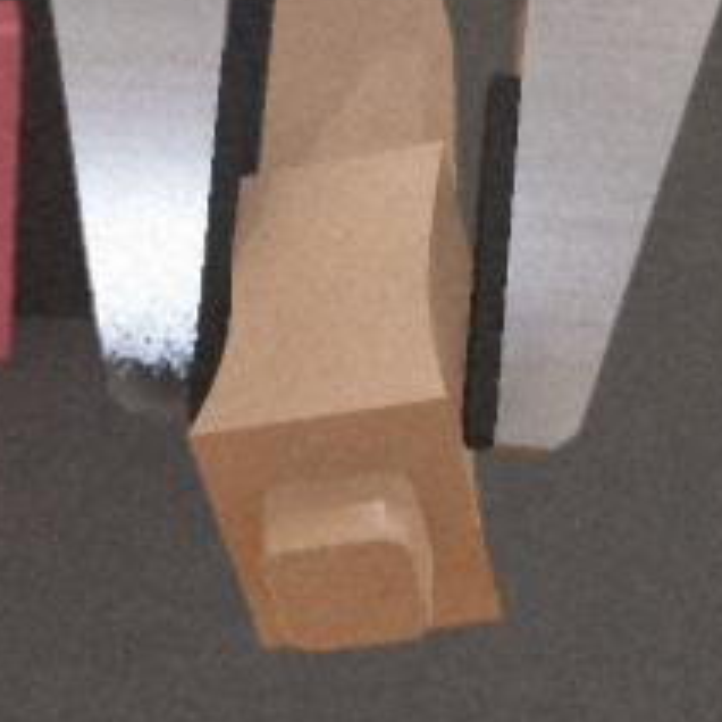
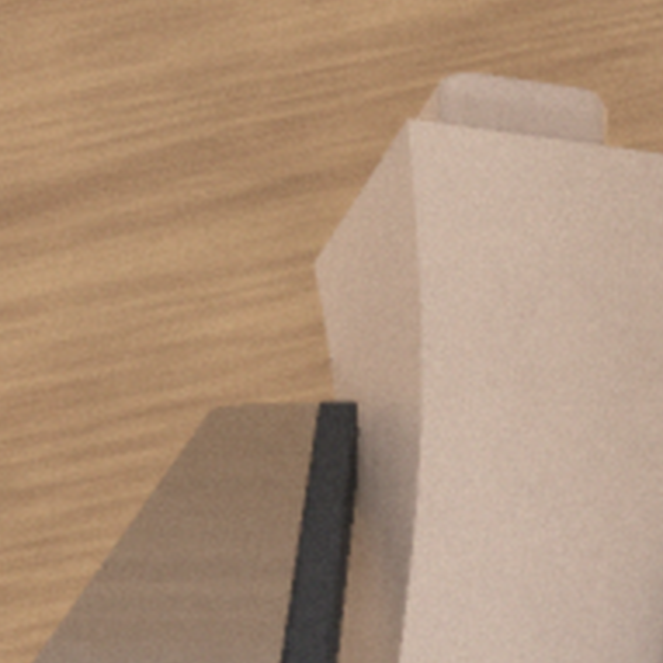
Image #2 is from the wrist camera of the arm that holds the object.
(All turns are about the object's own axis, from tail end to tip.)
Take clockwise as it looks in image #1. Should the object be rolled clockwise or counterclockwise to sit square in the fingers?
Clockwise
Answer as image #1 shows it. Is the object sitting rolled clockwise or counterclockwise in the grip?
Counterclockwise
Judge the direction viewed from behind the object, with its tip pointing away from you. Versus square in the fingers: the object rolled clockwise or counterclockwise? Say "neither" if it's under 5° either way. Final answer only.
Clockwise
